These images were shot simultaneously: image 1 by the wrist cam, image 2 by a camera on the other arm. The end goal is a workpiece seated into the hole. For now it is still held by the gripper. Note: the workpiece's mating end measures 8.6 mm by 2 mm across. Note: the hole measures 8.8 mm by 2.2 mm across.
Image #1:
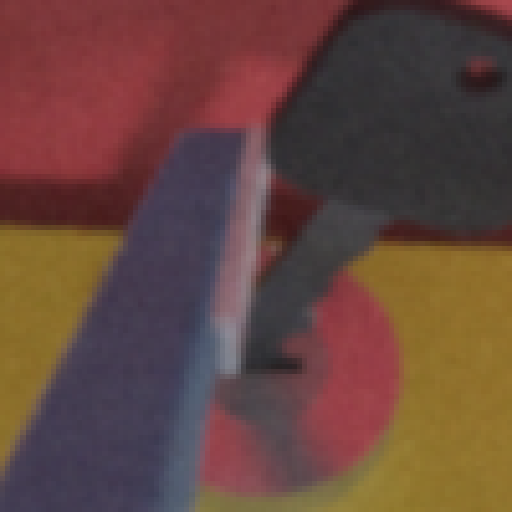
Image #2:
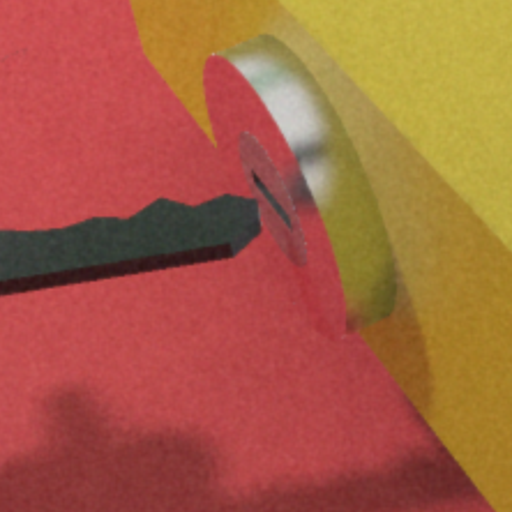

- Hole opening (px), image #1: (263, 362)
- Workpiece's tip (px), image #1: (248, 355)
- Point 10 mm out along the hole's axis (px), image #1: (266, 312)
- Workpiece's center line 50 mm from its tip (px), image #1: (468, 79)
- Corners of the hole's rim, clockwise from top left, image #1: (223, 352), (304, 355), (303, 373), (222, 370)
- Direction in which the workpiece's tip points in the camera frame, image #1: [-0.44, 0.64, 0.63]
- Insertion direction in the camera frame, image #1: [-0.09, 0.72, 0.69]
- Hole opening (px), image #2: (272, 199)
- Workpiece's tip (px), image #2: (259, 215)
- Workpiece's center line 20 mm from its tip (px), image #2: (52, 249)
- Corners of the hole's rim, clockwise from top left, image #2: (251, 167), (289, 216), (293, 233), (254, 183)
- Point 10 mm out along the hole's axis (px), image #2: (178, 240)
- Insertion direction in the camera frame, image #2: [0.86, -0.40, 0.33]
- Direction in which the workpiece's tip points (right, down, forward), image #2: [0.98, -0.16, 0.09]
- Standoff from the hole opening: 2.1 mm
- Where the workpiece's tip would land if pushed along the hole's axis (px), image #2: (279, 206)
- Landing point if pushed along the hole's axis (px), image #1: (247, 365)
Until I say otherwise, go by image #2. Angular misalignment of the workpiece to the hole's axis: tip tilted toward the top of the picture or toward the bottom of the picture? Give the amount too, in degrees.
Down, 15°
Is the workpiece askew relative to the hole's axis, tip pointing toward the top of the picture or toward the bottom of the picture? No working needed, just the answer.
Down
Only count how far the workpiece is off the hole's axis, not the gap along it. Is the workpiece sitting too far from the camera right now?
No
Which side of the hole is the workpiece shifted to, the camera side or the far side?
The camera side, 1.5 mm.
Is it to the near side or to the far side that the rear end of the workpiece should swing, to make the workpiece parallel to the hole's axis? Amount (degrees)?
Near side, 15°
